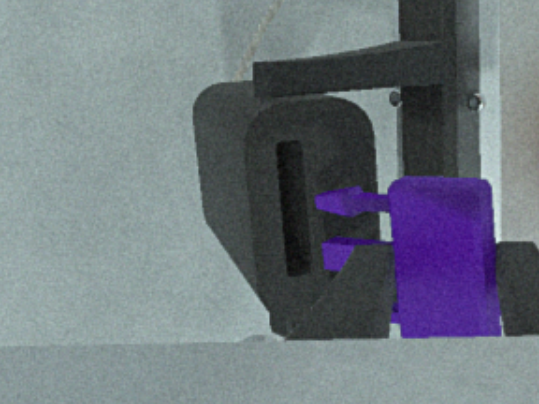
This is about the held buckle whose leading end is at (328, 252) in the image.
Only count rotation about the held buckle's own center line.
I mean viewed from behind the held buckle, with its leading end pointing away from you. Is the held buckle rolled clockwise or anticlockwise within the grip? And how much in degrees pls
6° anticlockwise
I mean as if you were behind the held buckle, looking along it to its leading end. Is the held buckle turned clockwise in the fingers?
No
